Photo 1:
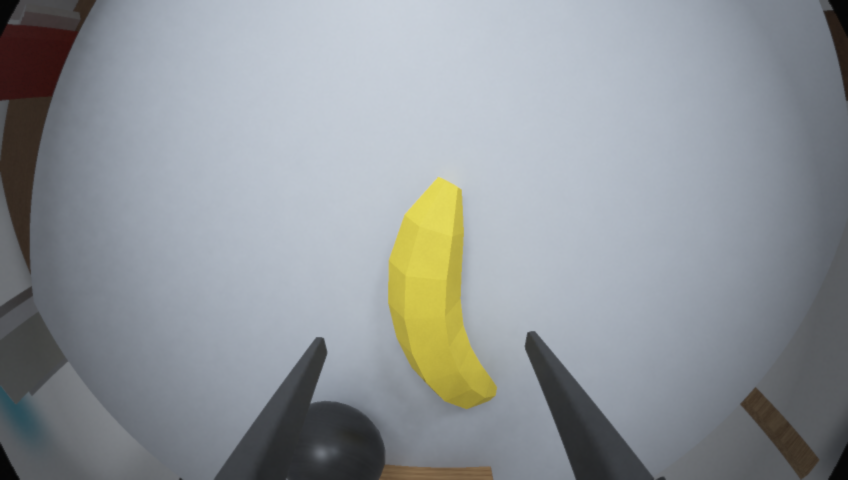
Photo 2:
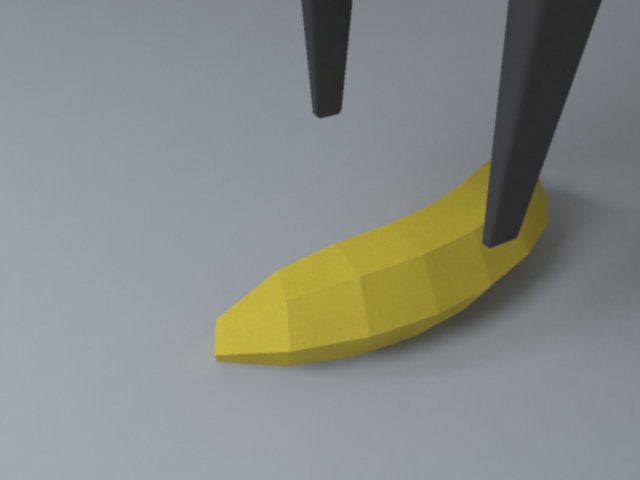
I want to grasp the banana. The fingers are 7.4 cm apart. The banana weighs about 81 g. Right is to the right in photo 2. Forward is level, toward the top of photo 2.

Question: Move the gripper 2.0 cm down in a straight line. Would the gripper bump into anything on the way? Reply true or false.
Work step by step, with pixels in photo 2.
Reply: Path of the gripper's tip: [402, 170] to [396, 234]
Height above the table: 5.3 cm to 3.3 cm
Nothing is in the way.
Answer: false
